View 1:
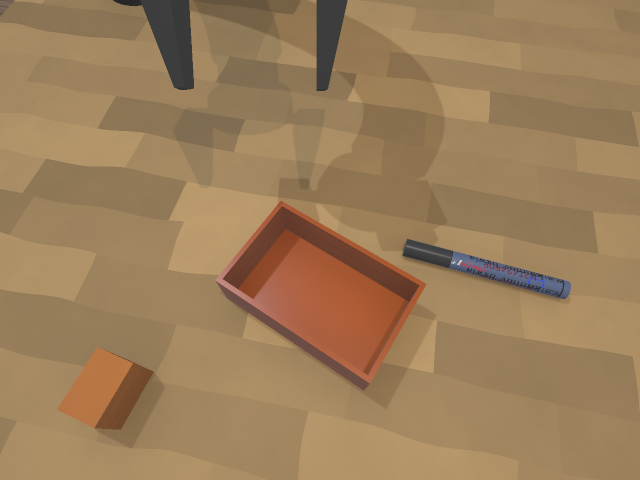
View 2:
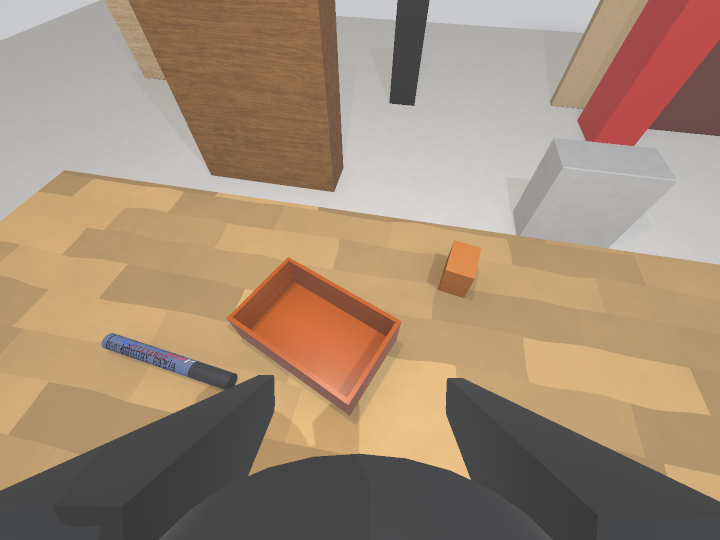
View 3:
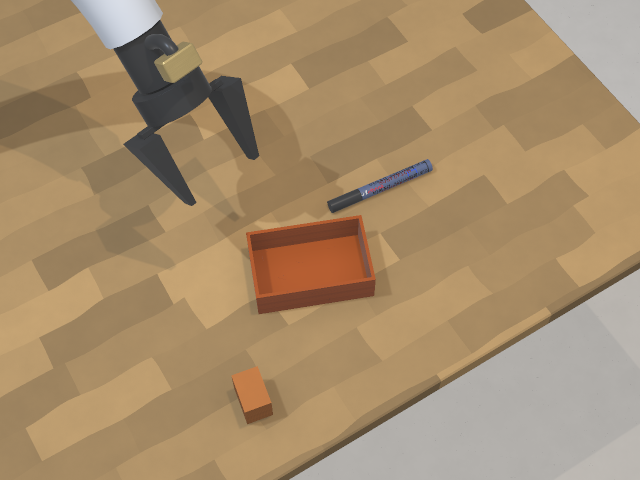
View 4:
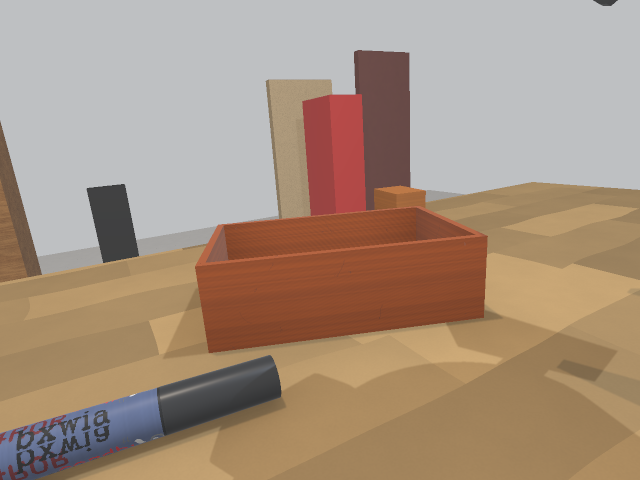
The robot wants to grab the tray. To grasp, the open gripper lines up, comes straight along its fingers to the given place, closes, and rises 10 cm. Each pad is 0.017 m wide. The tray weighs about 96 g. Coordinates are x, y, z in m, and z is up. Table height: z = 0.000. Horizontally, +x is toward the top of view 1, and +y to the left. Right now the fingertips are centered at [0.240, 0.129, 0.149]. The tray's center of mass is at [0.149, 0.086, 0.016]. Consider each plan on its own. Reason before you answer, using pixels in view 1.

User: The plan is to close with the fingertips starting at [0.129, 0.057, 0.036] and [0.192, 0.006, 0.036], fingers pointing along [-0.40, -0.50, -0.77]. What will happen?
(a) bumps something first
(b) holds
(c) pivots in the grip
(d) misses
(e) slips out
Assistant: Open fingertips: [358, 310] and [415, 237]
Their height above the table: 0.036 m
Way in: clear.
The fingers overlap it by 0.017 m from their tips.
Width at the pads: 0.005 m
Once gripped, the pads press on it head-on.
Weight: about 96 g
Center of mass: [320, 293]
The pads can hold that.
Answer: b

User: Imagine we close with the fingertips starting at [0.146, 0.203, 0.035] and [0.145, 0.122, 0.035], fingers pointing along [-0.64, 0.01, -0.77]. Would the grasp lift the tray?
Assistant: Open fingertips: [171, 290] and [274, 291]
Their height above the table: 0.035 m
Way in: clear.
The fingers overlap it by 0.018 m from their tips.
Width at the pads: 0.017 m
Once gripped, the pads press on it about 20° from head-on.
Weight: about 96 g
Center of mass: [320, 293]
The pads can hold that.
Answer: Yes

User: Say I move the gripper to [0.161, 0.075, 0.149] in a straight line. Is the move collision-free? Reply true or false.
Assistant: Path of the gripper's tip: [253, 89] to [340, 194]
Height above the table: 0.149 m to 0.149 m
Nothing is in the way.
Answer: true

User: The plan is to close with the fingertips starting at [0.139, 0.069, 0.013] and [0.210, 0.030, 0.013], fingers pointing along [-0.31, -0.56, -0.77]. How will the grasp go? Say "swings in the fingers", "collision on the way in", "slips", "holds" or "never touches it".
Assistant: Open fingertips: [340, 306] and [381, 230]
Their height above the table: 0.013 m
Way in: clear.
The fingers overlap it by 0.045 m from their tips.
Width at the pads: 0.006 m
Once gripped, the pads press on it head-on.
Weight: about 96 g
Center of mass: [320, 293]
The pads can hold that.
Answer: holds

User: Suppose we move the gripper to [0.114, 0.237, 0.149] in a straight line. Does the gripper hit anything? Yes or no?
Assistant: Path of the gripper's tip: [253, 89] to [15, 274]
Height above the table: 0.149 m to 0.149 m
Nothing is in the way.
Answer: No
